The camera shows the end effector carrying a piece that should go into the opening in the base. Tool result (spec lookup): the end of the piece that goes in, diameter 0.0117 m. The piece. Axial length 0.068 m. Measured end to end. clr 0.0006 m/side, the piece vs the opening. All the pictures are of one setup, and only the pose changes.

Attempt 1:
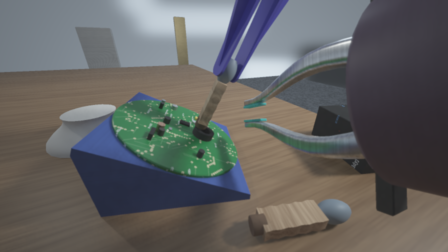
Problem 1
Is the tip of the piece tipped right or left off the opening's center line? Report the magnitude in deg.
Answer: left, 0.1°
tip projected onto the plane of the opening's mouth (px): (199, 127)
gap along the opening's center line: 0.0017 m

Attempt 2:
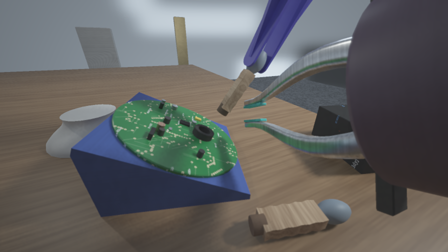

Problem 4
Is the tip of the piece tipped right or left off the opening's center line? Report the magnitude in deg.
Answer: left, 7.2°
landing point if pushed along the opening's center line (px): (212, 129)
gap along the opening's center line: 0.0206 m

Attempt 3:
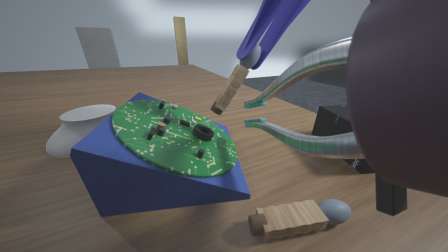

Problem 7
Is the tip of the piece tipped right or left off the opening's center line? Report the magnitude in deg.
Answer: left, 5.2°
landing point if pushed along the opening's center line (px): (206, 129)
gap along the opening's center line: 0.0211 m

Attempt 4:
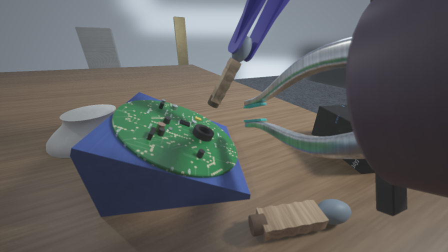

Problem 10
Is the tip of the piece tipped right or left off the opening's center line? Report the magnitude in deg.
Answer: left, 1.5°
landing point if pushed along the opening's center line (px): (203, 124)
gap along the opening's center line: 0.0231 m

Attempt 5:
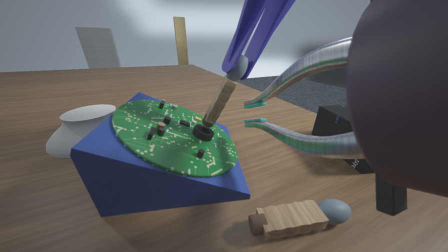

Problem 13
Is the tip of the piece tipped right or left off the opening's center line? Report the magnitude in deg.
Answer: left, 1.6°
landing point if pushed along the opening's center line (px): (203, 130)
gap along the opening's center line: 0.0078 m

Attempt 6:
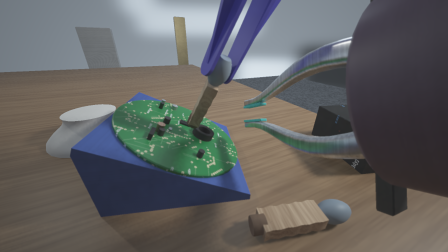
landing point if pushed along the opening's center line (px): (191, 127)
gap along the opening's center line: 0.0042 m
